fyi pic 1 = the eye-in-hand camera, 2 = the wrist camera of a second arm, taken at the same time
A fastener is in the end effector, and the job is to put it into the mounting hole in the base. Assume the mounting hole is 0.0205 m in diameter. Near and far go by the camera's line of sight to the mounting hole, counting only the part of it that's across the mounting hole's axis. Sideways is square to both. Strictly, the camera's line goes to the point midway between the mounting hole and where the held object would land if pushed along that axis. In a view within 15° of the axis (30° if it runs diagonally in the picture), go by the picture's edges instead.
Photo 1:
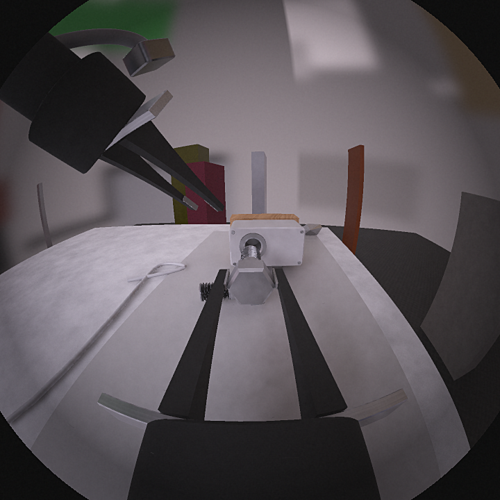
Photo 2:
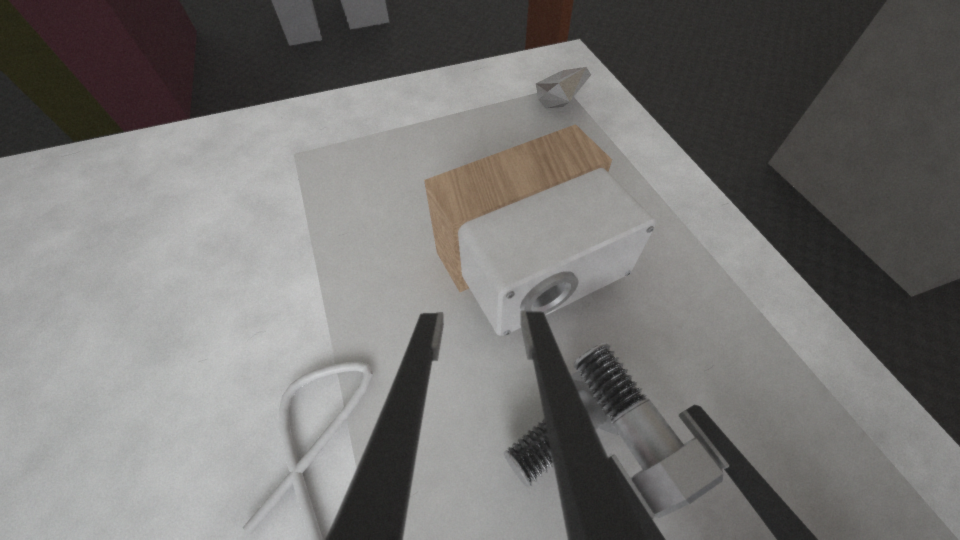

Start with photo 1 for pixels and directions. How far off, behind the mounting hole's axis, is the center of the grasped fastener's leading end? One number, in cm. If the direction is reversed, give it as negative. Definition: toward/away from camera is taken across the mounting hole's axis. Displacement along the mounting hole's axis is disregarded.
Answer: -0.55
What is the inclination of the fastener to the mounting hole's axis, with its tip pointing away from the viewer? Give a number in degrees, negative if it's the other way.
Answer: 0
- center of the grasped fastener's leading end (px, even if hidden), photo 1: x=250, y=253
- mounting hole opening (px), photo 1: x=252, y=246
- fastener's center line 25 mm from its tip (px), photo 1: x=250, y=264
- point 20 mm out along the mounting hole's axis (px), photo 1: x=253, y=252
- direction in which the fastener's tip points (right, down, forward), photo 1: [0.00, -0.36, 0.93]
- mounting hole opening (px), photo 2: x=551, y=298
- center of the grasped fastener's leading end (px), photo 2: x=590, y=354
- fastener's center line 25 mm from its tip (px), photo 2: x=624, y=402
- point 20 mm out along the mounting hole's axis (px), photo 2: x=573, y=328
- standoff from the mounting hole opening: 3.64 cm
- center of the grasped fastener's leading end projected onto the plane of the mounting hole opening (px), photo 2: x=547, y=295
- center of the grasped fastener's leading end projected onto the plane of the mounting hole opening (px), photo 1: x=250, y=242
